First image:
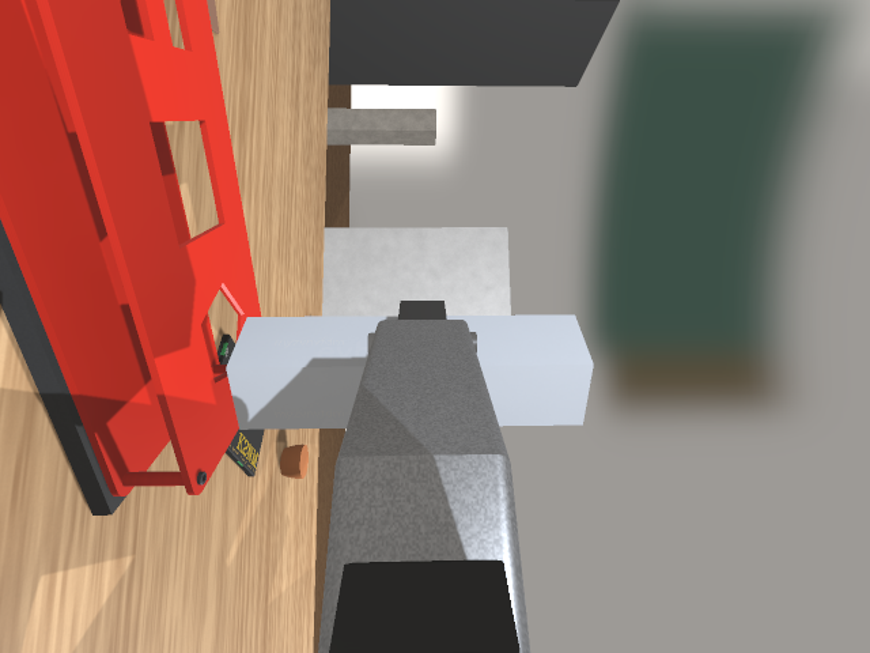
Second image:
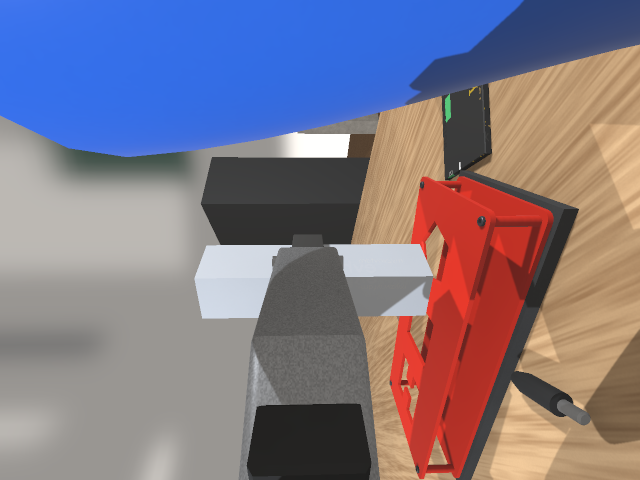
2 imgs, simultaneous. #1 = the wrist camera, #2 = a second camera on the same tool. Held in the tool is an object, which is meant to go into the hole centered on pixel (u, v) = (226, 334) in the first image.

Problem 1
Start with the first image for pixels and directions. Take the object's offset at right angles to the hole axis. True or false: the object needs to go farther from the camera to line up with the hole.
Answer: True
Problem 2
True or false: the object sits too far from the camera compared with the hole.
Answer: False
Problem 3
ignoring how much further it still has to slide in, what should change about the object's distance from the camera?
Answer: make it farther
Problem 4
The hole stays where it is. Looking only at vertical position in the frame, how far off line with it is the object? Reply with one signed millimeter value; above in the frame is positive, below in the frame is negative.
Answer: -14 mm
